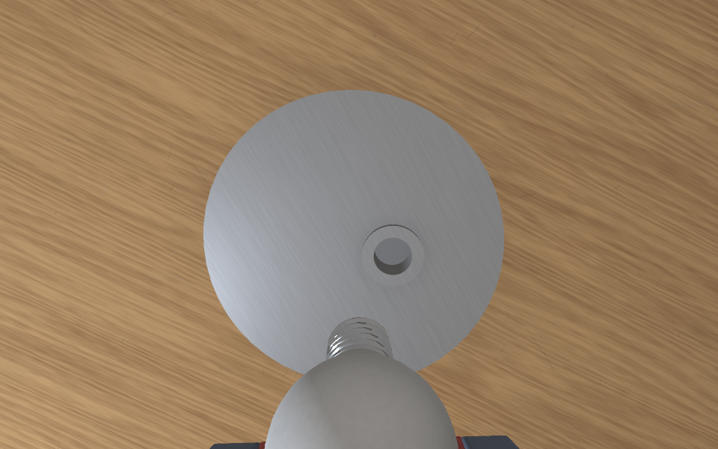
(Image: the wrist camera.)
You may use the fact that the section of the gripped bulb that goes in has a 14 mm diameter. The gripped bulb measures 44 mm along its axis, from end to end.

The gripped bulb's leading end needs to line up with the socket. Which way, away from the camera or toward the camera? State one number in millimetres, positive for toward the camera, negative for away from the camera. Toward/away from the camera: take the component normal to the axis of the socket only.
0.5
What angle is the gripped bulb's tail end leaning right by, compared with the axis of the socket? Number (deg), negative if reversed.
4
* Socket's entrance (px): (392, 256)
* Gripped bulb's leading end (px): (359, 345)
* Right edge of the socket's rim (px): (412, 256)
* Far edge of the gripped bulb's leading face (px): (358, 372)
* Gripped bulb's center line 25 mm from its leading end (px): (360, 426)
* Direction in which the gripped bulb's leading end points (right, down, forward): [-0.02, -0.19, 0.98]
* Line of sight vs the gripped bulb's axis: 29°
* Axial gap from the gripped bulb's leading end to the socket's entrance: 71.3 mm
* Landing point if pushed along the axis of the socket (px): (370, 257)
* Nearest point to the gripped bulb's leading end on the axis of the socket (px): (400, 344)
